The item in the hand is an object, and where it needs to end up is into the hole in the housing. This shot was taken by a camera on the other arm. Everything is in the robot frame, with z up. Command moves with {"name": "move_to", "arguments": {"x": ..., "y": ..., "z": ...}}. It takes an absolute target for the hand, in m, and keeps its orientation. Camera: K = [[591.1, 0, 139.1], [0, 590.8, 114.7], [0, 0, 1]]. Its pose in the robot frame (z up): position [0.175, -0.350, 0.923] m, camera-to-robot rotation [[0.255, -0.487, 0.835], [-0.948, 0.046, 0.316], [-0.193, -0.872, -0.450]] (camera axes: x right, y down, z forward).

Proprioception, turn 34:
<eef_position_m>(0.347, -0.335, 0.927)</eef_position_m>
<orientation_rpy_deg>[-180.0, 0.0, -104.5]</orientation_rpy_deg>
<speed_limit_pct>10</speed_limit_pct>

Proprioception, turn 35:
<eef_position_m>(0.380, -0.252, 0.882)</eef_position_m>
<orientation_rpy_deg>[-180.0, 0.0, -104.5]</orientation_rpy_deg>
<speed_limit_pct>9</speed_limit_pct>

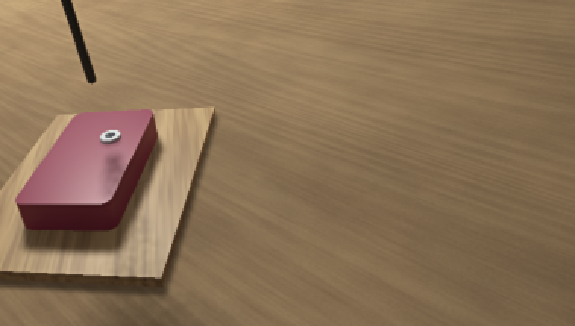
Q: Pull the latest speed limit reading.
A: 9%

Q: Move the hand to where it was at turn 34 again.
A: {"name": "move_to", "arguments": {"x": 0.347, "y": -0.335, "z": 0.927}}
